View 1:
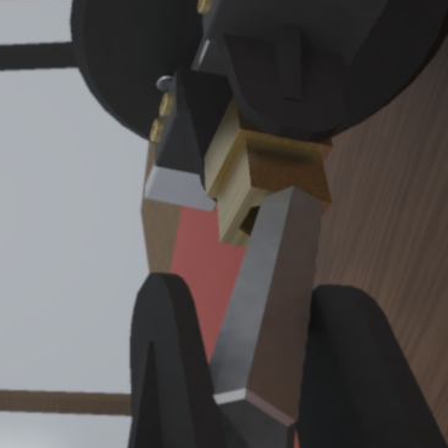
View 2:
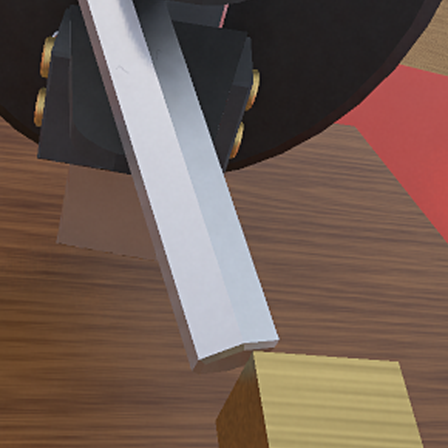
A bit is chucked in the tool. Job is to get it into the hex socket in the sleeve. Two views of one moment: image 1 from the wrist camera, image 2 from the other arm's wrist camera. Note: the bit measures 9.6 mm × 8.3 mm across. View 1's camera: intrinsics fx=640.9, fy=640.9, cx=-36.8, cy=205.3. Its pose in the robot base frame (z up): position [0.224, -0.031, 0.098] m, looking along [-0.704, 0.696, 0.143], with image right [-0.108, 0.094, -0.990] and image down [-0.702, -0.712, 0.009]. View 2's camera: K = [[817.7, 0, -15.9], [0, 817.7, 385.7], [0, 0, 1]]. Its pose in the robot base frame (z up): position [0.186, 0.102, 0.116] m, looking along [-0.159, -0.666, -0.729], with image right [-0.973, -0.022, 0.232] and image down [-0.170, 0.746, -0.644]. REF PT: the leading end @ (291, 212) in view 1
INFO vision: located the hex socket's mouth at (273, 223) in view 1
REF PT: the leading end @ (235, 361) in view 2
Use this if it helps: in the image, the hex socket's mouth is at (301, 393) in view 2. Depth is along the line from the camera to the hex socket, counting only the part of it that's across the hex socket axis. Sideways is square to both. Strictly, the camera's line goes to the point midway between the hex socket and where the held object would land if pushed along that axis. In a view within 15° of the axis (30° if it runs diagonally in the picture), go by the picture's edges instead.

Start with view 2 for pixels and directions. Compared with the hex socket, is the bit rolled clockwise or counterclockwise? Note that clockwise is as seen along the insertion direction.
Counterclockwise
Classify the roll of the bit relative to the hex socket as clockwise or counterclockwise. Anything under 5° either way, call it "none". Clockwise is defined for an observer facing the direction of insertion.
Counterclockwise
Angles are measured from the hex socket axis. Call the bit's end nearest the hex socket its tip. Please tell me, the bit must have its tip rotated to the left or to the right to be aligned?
To the left.
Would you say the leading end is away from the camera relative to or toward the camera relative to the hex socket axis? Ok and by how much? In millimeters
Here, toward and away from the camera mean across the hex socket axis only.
Toward, 2.6 mm
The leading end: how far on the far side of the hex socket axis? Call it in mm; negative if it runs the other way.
-2.6
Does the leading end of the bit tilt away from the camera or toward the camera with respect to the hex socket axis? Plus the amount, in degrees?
Away, 24°
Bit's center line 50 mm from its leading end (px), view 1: (247, 415)
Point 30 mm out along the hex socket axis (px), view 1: (295, 383)
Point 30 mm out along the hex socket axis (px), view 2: (260, 191)
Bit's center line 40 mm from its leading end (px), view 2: (132, 41)
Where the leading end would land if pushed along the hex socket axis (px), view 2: (239, 388)
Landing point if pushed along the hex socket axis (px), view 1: (289, 197)
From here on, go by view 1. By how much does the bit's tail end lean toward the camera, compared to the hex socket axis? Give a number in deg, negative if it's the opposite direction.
+24
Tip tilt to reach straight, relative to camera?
24° toward the camera.
